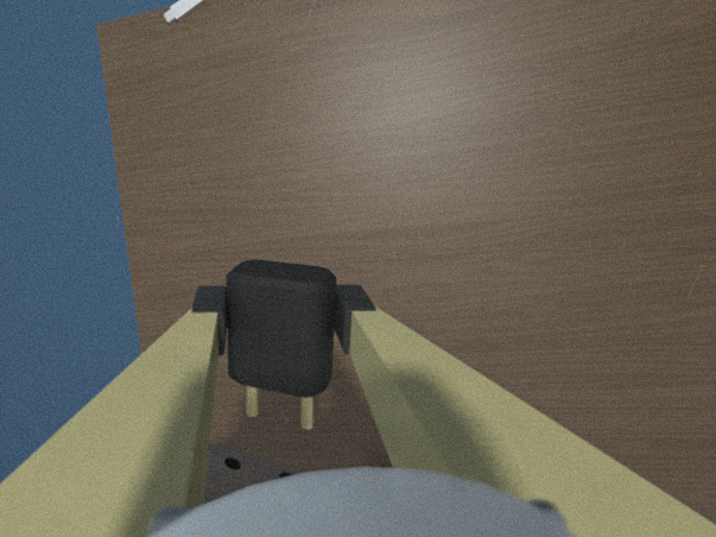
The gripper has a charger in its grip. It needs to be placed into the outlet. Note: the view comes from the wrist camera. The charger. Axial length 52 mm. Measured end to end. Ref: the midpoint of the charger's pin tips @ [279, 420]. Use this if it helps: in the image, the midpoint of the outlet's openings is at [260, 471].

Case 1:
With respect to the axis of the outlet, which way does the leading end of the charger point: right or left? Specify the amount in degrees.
right, 17.9°

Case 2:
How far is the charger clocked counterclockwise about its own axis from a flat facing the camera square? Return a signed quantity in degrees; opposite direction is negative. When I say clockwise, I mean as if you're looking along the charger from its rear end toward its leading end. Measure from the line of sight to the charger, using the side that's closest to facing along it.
-18.3

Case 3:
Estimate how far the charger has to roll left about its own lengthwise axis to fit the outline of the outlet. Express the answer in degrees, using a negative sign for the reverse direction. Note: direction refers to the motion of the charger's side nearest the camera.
-22.5

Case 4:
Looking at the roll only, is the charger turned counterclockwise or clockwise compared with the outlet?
clockwise

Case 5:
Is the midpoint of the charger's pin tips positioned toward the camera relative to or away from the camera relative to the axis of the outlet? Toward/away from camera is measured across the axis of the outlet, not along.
away

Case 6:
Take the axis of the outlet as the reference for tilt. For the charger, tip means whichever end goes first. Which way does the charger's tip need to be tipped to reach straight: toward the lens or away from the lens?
Toward the lens, by 6.4°.

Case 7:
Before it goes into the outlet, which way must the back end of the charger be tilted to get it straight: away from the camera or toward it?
The back end must be tilted 6.4° away from the camera.

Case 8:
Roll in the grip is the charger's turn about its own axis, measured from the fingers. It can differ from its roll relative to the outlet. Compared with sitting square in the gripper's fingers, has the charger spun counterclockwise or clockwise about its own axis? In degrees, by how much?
clockwise, 22.5°

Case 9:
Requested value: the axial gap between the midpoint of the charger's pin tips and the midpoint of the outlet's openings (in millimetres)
17 mm

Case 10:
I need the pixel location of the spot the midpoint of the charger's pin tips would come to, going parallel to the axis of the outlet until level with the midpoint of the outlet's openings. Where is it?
[262, 461]

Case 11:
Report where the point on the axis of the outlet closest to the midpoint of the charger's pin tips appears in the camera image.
[277, 428]
